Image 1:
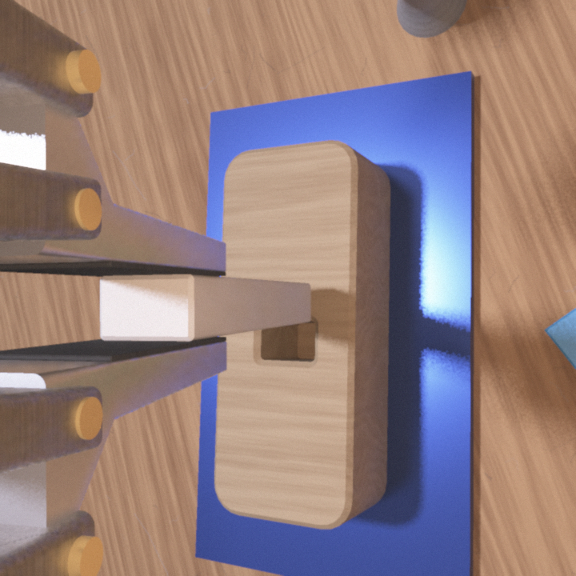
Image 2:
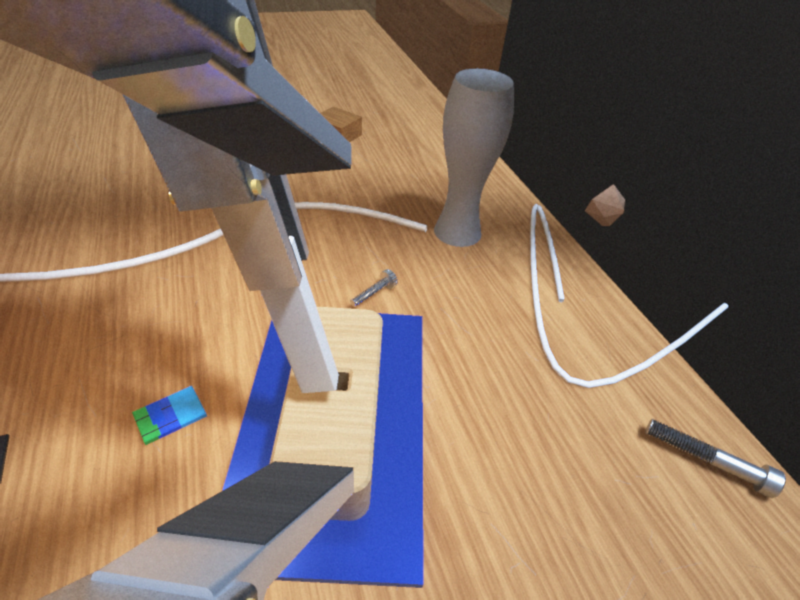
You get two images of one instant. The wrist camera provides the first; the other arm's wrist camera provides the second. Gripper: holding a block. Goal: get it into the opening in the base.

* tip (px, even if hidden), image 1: (281, 302)
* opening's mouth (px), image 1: (284, 340)
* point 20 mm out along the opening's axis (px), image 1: (250, 340)
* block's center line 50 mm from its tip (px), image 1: (217, 305)
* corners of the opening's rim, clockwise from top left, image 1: (258, 320), (313, 321), (312, 362), (257, 359)
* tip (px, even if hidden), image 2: (320, 384)
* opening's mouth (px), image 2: (330, 378)
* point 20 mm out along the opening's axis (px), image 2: (329, 353)
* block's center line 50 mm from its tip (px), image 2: (292, 308)
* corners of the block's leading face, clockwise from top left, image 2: (306, 378), (337, 375), (335, 390), (303, 392)
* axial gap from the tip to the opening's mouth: 9.3 mm
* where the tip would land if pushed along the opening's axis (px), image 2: (321, 395)
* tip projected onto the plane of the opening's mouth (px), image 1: (296, 304)
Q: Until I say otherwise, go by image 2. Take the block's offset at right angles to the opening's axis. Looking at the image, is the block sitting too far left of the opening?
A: Yes
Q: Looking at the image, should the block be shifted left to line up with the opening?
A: No
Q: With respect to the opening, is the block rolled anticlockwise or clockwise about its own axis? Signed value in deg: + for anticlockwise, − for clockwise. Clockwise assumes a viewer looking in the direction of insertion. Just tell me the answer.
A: 1
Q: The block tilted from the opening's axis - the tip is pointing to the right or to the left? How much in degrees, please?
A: right, 11 degrees
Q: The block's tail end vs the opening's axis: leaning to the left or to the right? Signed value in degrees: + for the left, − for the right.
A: 11
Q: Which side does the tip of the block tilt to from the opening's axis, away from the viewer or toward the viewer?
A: toward
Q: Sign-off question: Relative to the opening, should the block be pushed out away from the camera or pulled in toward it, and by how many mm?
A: Out away from the camera, 10.0 mm
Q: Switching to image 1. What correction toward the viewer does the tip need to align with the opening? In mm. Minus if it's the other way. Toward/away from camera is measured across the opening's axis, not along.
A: -3.0
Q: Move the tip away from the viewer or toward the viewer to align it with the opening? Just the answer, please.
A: away
